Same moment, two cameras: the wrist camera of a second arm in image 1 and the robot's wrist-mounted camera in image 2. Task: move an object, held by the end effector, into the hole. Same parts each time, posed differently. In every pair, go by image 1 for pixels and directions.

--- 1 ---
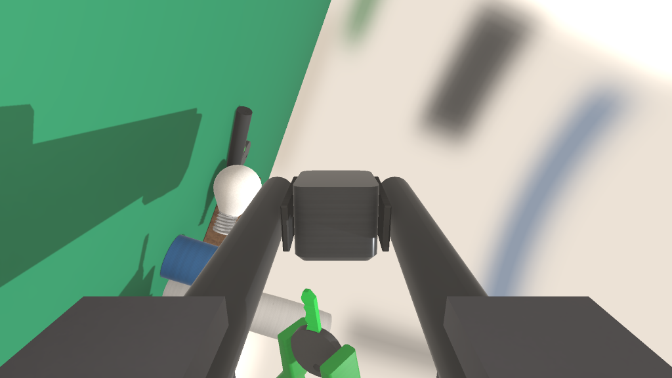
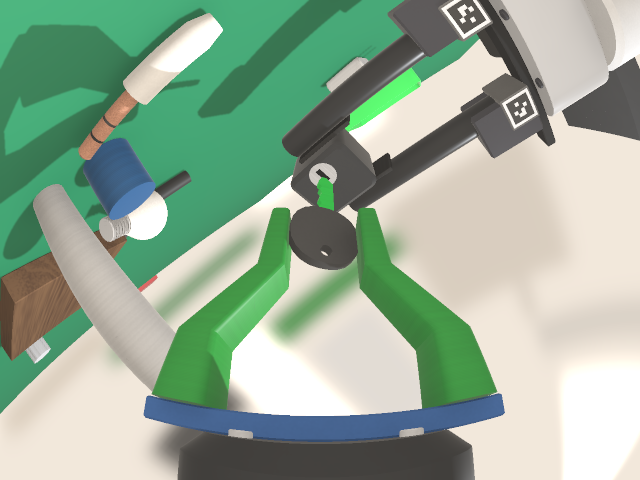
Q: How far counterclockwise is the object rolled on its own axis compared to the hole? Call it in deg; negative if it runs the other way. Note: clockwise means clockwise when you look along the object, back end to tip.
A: 26
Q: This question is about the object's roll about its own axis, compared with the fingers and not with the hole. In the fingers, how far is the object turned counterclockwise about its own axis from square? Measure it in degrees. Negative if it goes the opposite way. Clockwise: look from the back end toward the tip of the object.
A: -19
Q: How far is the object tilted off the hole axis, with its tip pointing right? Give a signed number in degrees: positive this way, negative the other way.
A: -7
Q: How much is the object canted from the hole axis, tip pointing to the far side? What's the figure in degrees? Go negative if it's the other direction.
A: -3
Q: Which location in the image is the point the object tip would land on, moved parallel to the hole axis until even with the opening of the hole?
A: [305, 250]

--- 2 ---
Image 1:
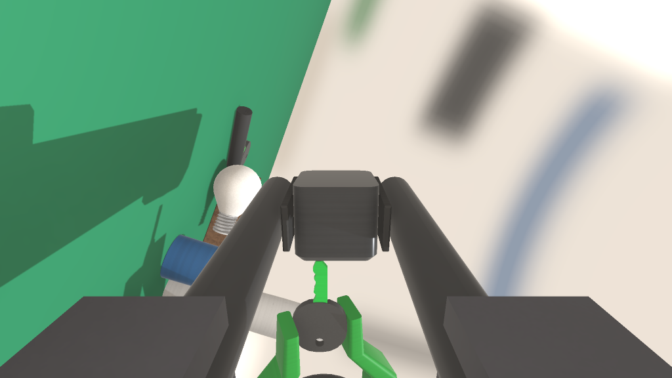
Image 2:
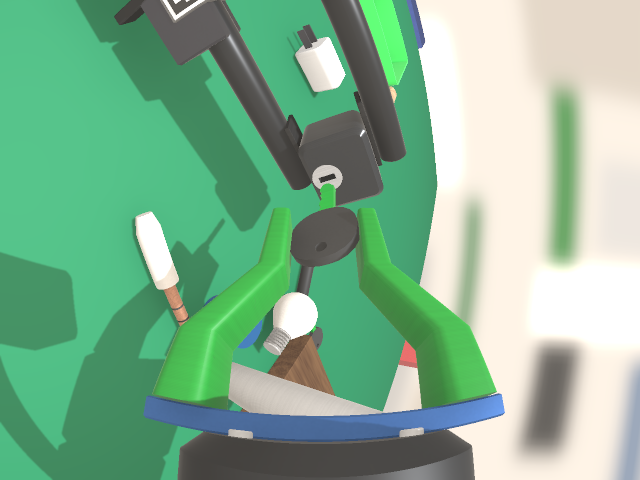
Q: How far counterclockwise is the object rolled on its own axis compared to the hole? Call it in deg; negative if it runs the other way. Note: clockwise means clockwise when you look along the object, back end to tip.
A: 0
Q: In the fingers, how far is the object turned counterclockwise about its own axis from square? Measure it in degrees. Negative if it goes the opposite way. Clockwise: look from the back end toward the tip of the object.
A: 22
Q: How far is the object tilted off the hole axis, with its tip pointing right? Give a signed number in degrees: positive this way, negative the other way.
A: 0
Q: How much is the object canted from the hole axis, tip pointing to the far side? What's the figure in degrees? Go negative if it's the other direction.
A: 0
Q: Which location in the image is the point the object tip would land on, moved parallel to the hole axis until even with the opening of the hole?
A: [318, 244]
